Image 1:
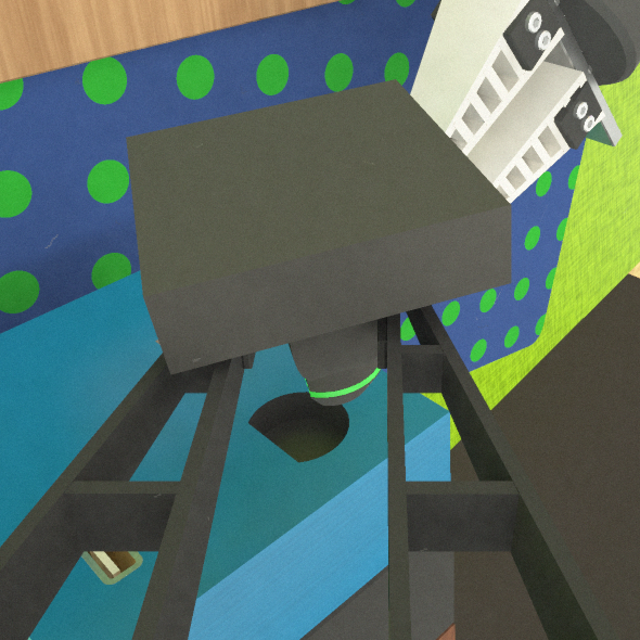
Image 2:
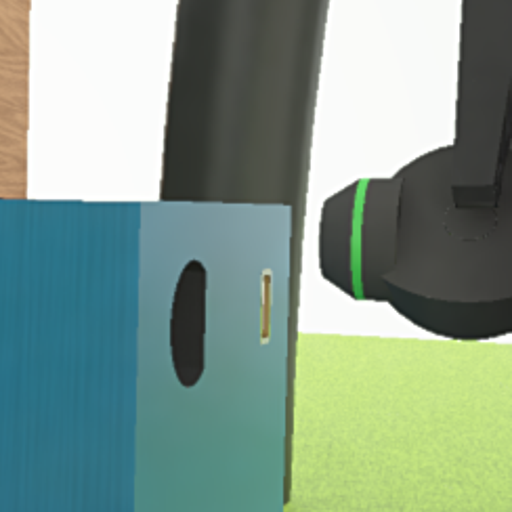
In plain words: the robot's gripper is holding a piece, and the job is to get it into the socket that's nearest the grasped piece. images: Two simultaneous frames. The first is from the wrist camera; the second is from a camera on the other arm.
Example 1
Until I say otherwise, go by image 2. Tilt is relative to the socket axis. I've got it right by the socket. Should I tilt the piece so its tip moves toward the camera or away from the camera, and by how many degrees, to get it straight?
Tip away from the camera, 3.7°
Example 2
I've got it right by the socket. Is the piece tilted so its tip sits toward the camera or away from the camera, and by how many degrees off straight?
Tip toward the camera, 3.7°
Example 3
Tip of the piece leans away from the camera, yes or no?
No
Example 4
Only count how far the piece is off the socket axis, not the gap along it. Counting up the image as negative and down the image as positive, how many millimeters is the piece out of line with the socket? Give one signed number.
-14.7 mm
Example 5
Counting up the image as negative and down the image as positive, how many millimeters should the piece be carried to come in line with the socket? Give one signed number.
+14.7 mm
